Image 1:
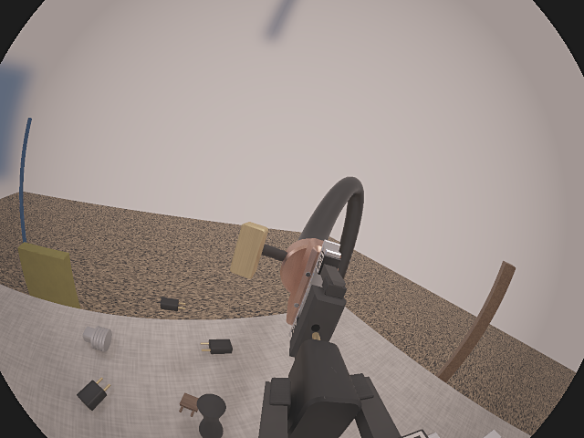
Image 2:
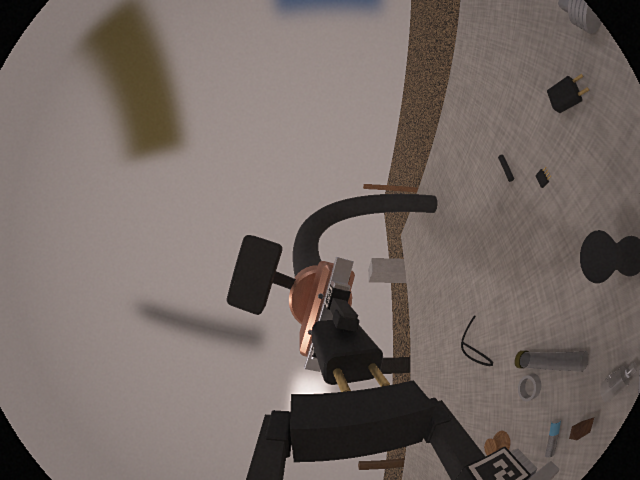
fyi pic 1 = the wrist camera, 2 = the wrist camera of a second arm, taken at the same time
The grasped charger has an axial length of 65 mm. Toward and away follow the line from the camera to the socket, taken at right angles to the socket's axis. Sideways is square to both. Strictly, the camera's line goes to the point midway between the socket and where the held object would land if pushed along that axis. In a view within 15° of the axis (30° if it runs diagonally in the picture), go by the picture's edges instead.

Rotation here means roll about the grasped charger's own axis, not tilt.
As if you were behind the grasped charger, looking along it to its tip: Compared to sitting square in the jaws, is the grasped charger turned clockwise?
yes
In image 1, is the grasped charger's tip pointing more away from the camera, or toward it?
away
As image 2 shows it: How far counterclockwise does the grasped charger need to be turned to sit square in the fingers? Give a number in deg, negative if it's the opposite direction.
-15
